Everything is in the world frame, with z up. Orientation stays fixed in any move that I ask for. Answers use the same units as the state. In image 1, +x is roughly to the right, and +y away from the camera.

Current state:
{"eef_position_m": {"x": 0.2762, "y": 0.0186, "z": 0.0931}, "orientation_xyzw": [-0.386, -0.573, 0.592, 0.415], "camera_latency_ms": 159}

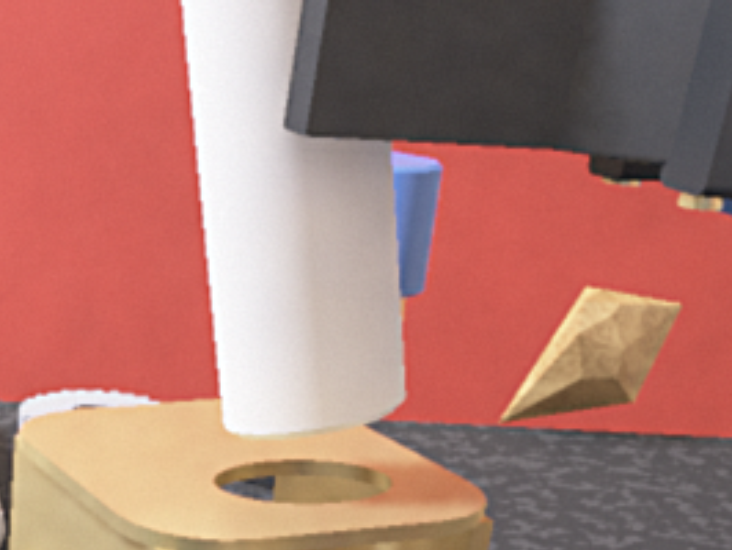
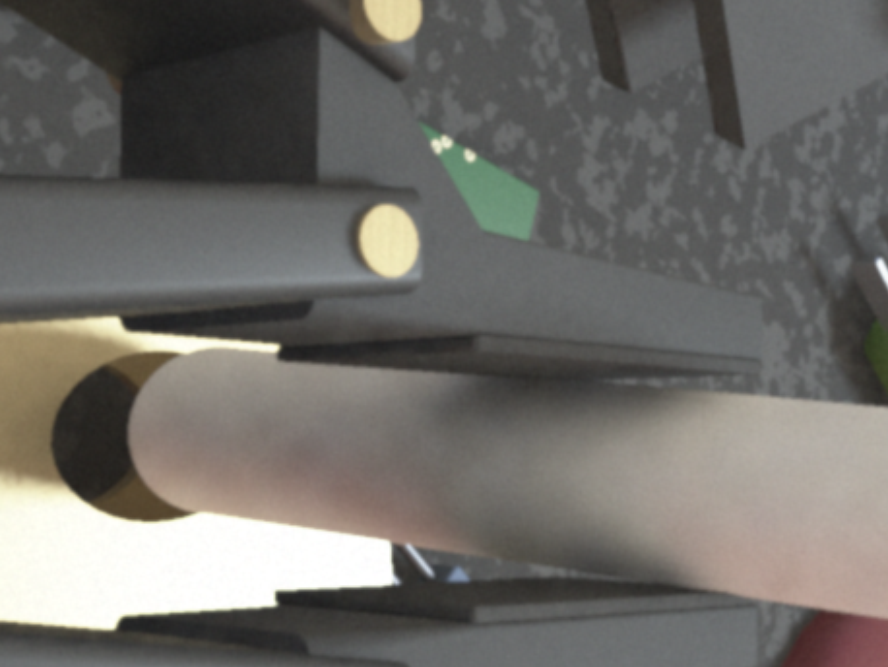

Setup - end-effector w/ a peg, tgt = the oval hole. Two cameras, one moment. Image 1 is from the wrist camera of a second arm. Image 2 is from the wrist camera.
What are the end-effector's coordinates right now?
{"x": 0.2762, "y": 0.0186, "z": 0.0931}
